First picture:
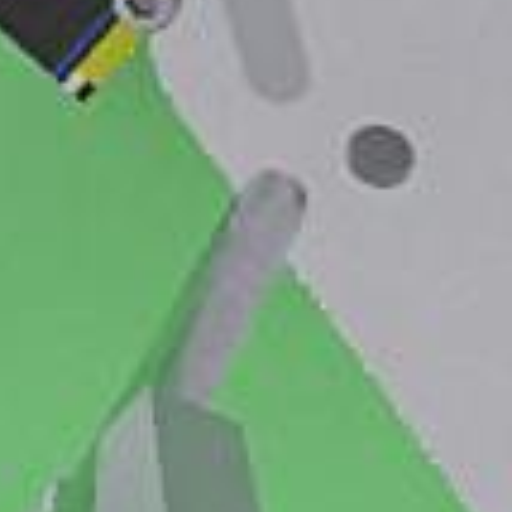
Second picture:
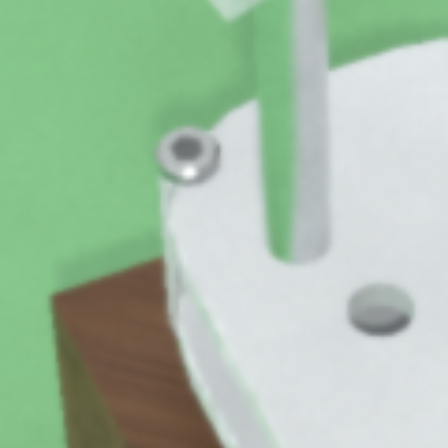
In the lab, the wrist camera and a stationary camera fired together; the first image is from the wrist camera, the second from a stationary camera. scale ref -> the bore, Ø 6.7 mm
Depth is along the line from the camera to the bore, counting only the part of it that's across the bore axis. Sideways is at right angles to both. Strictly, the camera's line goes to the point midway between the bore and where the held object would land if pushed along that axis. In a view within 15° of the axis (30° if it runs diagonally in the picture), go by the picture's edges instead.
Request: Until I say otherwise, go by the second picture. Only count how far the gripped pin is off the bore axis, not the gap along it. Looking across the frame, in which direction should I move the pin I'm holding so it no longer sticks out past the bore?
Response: To the right.
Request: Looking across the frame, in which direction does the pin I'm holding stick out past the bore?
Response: To the left.
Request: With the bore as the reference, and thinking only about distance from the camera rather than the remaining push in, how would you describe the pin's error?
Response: Further from the camera than the target
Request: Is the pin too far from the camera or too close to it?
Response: Too far from the camera, by 1 mm.
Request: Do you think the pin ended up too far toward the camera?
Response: No
